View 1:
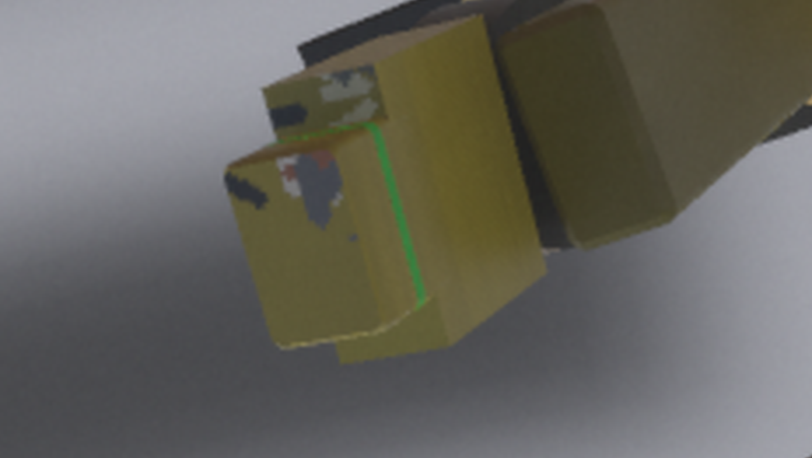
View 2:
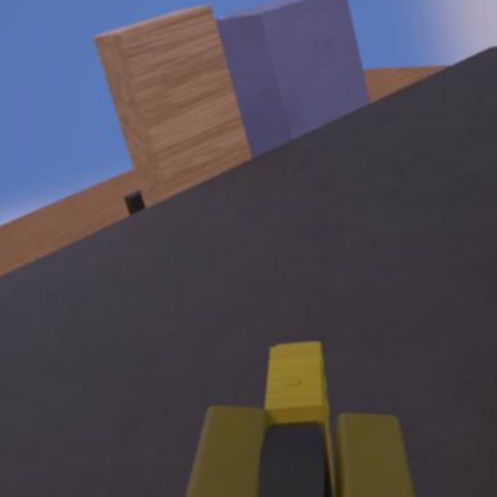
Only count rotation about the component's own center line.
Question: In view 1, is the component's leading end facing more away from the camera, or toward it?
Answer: Toward
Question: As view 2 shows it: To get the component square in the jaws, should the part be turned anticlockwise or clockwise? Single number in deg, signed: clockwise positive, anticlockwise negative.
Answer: 7.7
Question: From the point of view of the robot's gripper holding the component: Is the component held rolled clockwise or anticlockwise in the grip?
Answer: Anticlockwise
